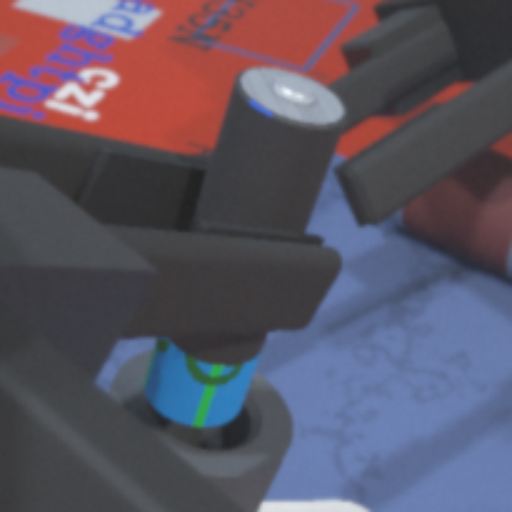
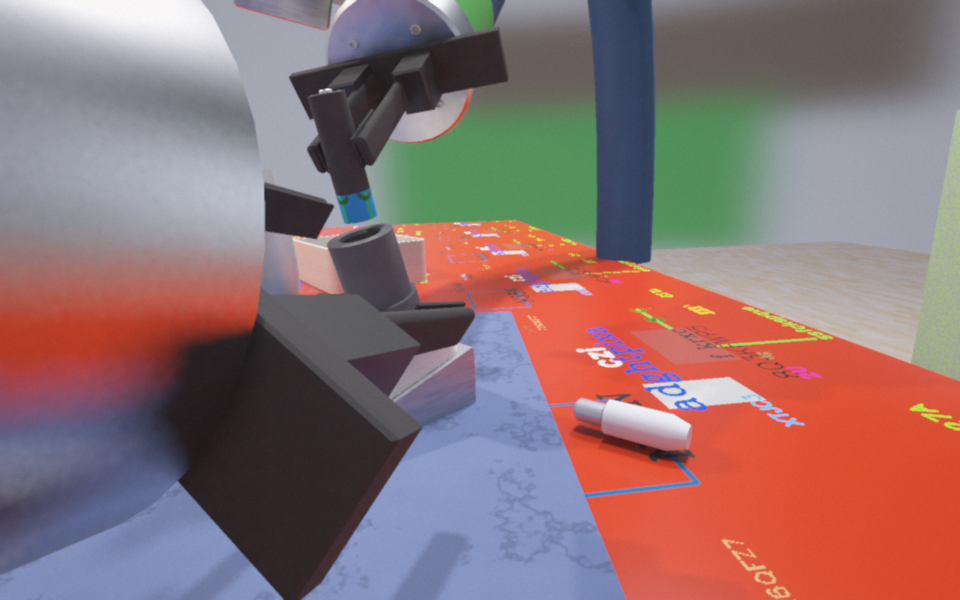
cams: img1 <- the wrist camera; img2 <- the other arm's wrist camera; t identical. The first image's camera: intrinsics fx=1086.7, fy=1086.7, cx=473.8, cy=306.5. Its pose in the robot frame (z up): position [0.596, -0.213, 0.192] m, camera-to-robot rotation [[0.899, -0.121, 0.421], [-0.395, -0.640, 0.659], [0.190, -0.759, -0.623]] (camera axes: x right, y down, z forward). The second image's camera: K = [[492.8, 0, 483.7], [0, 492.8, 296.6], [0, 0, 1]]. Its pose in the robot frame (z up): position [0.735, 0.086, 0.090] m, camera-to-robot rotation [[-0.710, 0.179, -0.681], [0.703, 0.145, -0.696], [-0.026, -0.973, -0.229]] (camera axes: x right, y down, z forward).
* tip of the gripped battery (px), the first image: [193, 394]
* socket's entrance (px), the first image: [205, 408]
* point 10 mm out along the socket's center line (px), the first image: [225, 359]
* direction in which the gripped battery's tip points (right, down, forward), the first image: [-0.38, 0.77, 0.51]
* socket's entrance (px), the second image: [360, 235]
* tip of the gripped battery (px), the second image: [360, 219]
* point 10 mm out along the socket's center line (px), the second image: [352, 212]
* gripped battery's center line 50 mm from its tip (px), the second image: [326, 93]
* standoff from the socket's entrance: 5.3 mm
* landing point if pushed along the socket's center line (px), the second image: [364, 231]
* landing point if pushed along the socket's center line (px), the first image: [182, 420]

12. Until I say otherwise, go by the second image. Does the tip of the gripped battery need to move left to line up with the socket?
yes

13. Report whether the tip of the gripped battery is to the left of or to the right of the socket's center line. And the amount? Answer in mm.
right, 2.4 mm

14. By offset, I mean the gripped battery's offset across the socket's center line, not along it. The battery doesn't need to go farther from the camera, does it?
No, it doesn't.

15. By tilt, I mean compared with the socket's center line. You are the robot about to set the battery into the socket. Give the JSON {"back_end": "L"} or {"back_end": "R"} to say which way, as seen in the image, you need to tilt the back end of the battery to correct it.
{"back_end": "L"}

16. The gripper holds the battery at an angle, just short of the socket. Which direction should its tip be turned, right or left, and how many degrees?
Right, 3 degrees
